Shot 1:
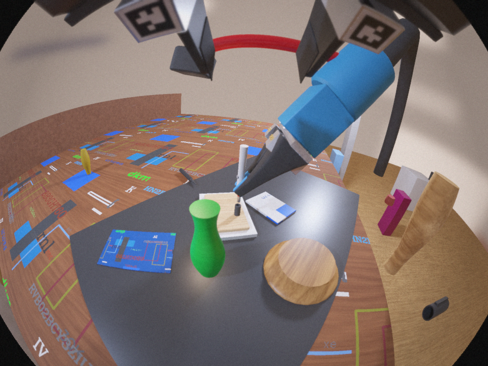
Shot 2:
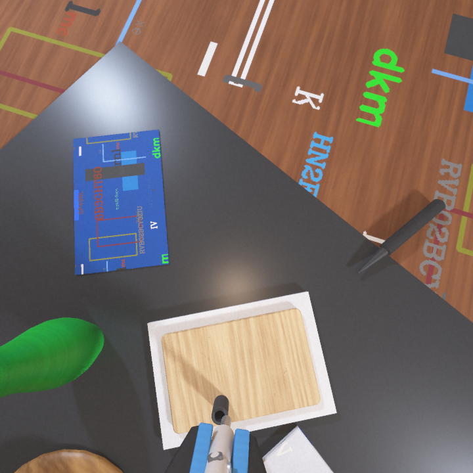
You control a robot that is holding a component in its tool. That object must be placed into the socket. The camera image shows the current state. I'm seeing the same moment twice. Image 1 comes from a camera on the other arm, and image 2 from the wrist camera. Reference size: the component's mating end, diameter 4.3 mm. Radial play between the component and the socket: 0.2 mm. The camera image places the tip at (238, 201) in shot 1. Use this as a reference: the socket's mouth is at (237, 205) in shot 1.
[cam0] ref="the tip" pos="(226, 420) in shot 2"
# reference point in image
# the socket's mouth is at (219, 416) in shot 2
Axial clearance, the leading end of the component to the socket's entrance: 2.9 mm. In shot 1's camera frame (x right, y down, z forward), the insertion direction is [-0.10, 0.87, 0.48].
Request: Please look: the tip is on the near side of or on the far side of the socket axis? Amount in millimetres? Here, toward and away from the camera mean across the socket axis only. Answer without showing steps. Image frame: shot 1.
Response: far side, 3.1 mm

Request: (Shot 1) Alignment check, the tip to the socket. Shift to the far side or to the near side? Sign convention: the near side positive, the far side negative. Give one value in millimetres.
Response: 3.1

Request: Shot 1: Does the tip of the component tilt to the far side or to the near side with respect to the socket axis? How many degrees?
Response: far side, 3 degrees

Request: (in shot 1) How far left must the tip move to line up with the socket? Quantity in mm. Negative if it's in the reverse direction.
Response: 0.2

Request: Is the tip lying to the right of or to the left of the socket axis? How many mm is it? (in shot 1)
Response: right, 0.2 mm

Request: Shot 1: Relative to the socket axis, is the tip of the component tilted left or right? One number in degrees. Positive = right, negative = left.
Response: 0
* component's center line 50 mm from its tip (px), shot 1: (242, 163)
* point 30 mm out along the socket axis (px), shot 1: (240, 183)
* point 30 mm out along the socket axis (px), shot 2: (214, 455)
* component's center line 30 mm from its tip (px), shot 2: (218, 461)
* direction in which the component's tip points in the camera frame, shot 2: [0.05, 0.18, 0.98]
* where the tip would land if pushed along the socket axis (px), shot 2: (226, 417)
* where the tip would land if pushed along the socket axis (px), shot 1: (238, 203)

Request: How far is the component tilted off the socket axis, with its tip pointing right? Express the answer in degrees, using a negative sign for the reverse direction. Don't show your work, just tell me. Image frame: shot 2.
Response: 3
